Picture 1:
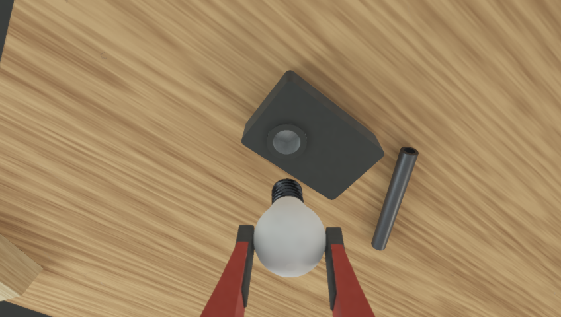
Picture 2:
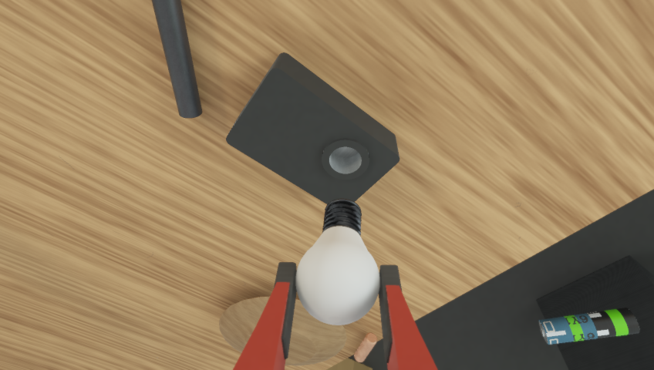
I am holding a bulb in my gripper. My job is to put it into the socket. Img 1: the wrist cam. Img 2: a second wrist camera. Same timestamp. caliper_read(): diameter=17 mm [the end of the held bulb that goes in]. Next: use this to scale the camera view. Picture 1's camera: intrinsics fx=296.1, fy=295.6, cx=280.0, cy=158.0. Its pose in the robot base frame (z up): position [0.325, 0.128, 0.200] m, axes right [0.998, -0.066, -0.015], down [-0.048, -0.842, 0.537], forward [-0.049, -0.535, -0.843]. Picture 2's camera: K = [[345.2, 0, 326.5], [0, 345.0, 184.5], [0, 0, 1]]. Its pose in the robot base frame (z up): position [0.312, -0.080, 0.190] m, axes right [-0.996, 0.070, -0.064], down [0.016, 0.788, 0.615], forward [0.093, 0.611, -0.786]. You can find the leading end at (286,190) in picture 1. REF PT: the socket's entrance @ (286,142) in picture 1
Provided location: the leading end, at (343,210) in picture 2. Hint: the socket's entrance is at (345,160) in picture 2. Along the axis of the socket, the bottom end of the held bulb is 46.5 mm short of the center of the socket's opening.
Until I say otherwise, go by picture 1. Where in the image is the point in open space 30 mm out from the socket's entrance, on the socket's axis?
(286,167)

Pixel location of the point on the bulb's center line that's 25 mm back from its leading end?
(288,221)

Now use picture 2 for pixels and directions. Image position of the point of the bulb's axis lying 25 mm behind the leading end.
(339,255)

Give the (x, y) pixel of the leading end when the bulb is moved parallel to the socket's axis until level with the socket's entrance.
(345,155)

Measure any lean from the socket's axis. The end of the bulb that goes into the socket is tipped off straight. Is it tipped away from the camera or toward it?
toward

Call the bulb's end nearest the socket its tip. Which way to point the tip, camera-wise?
Away from the camera.

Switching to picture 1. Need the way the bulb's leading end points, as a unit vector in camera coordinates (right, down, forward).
[-0.02, -0.48, 0.87]

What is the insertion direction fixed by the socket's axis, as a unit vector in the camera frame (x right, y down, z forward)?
[0.02, -0.54, 0.84]

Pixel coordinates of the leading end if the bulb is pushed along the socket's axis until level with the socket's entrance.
(286,147)

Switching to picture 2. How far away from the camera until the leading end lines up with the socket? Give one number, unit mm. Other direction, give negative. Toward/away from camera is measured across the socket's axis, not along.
4

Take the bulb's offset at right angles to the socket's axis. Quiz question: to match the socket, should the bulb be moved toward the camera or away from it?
Away from it

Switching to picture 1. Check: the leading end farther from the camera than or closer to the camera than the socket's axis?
Farther

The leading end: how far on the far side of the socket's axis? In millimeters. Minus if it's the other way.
4
